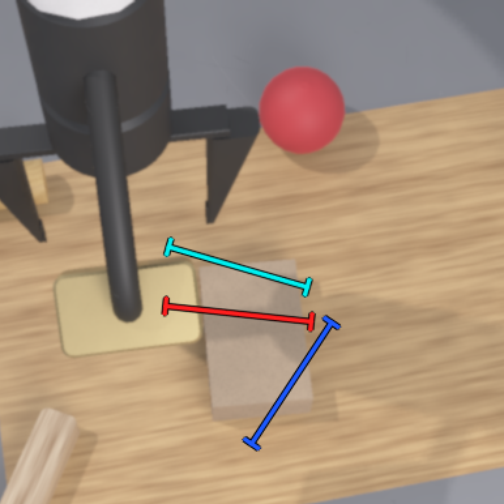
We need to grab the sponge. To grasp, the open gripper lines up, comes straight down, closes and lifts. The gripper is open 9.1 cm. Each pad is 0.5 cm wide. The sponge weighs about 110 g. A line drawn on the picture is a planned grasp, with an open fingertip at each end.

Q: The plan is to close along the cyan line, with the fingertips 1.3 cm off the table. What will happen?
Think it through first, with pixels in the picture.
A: Open fingertips: [168, 246] and [307, 287]
Way in: clear.
The fingers overlap it by 1.2 cm from their tips.
They meet a corner or a slope.
That's too steep for friction to hold.
Answer: It slips out as the fingers close.
